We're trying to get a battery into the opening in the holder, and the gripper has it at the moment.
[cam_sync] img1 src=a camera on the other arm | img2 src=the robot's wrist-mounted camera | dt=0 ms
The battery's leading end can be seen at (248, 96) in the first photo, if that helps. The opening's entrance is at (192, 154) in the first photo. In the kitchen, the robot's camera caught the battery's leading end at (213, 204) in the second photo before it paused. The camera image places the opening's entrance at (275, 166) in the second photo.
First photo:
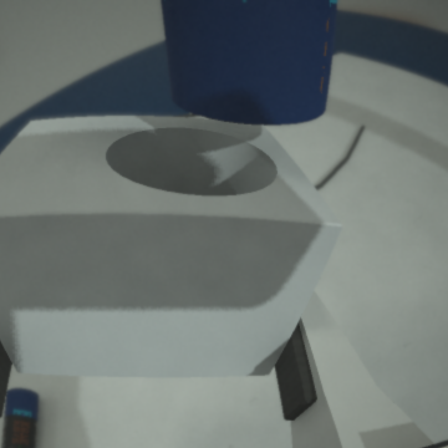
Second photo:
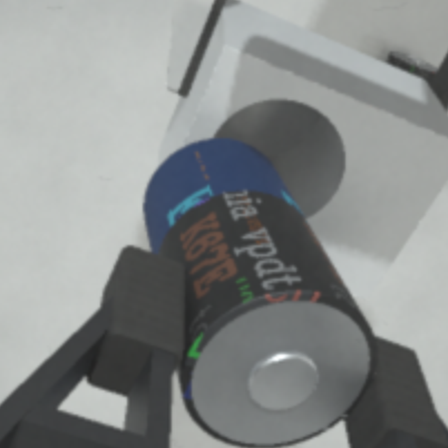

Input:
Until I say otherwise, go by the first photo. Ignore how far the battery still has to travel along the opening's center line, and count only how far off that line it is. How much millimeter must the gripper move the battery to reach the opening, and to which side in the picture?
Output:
8 mm to the left
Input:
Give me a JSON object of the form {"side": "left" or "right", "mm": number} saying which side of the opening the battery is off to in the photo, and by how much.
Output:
{"side": "right", "mm": 8}
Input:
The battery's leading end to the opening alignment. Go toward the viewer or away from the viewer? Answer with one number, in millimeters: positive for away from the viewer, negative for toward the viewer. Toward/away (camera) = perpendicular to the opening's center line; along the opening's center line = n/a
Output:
-9
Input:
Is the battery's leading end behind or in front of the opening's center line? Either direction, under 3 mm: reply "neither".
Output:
Behind
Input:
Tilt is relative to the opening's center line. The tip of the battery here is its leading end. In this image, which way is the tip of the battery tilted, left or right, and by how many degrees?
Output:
Right, 6.8 degrees
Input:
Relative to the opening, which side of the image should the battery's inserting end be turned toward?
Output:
Left
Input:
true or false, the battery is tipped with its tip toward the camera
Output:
false
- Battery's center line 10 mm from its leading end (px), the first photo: (249, 41)
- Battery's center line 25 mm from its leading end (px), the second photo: (241, 275)
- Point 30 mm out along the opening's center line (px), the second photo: (288, 251)
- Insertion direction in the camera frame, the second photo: [0.00, -0.58, 0.82]
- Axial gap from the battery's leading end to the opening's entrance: 9 mm
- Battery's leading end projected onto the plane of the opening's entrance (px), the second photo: (213, 182)
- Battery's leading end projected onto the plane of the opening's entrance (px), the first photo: (241, 142)
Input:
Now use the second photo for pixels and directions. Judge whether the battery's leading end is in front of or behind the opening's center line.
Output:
Behind
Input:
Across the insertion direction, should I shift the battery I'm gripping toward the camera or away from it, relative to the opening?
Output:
I should shift it toward the camera.
